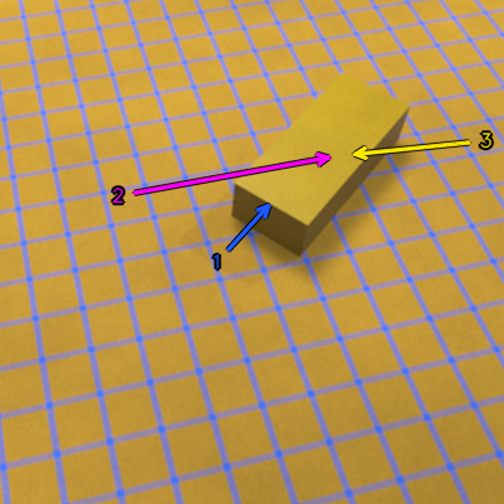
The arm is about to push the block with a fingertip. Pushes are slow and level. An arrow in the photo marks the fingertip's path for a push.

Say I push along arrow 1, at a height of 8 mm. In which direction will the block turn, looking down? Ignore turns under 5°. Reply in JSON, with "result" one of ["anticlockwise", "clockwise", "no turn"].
{"result": "no turn"}
